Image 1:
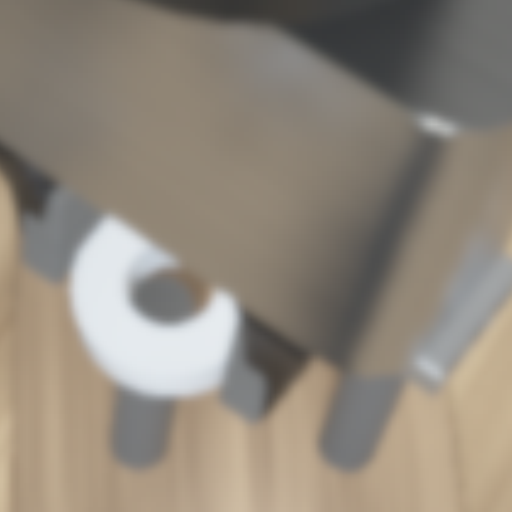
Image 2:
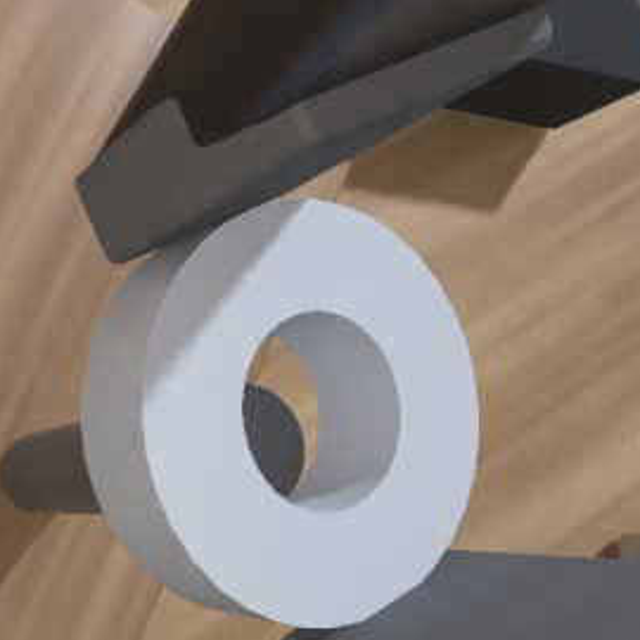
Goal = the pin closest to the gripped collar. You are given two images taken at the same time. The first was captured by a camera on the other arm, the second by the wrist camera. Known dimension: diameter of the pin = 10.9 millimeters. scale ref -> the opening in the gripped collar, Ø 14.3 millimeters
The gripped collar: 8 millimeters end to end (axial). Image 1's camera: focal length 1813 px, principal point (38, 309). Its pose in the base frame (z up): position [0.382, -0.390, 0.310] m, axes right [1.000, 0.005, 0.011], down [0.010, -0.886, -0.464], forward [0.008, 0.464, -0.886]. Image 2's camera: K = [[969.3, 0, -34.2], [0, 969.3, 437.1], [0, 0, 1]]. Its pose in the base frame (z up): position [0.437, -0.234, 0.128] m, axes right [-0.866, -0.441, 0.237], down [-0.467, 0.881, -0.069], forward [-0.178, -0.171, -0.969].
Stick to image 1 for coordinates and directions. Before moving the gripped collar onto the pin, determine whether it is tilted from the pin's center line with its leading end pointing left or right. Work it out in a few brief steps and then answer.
Leading end at (174, 306)
10 mm back along its center line: (169, 278)
If it were straight, that would be at (179, 275)
The difference has a component of 9.1 px left
At about 6.65 px/mm, that's 9.1 / 6.65 = 1.4 mm
Its rear end leans asin(1.4 / 10) = 8° that way, so its leading end points right
=> right
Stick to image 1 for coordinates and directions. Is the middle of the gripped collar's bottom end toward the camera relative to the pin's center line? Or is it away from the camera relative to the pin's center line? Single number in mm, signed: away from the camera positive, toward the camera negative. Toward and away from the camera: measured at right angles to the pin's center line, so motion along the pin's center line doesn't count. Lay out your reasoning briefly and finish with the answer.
Image 1: leading end at (174, 306), pin at (159, 305)
Image 2: leading end at (247, 419), pin at (244, 450)
Let g be the gap along the axis, d the offset away from image 1's camera, and s the offset to the right in image 1
s ≈ 2.3 mm
In image 1 it looks 0.3 mm out along the axis: 0.47 g + 0.88 d - 0.01 s = 0.3
In image 2 it looks 0.5 mm out along the axis: 0.5 g - 0.59 d - 0.63 s = 0.5
Solving: g = 2.7 mm, d = -1.1 mm
=> -1.1
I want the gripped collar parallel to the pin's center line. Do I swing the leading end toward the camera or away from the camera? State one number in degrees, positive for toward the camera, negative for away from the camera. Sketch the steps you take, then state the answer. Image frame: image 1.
Leading end at (174, 306)
10 mm back along its center line: (169, 278)
If it were straight, that would be at (179, 275)
The difference has a component of 4.4 px toward the camera
At about 5.8 px/mm, that's 4.4 / 5.8 = 0.8 mm
Its rear end leans asin(0.8 / 10) = 5° that way, so its leading end points away from the camera
=> 5
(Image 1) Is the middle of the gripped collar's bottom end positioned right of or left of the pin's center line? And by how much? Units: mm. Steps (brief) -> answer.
Leading end at (174, 306), pin at (159, 305)
Gap along the axis ≈ 2.7 mm
Pushed straight on, it lands at (173, 313)
Its miss has a component of 14.8 px right
Scale that way ≈ 6.38 px/mm
Offset = 14.8 / 6.38 = 2.3 mm
=> right, 2.3 mm
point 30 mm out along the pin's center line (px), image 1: (174, 207)
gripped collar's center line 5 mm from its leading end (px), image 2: (292, 414)
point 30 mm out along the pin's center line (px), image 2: (547, 416)
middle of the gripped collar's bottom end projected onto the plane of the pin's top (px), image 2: (230, 422)
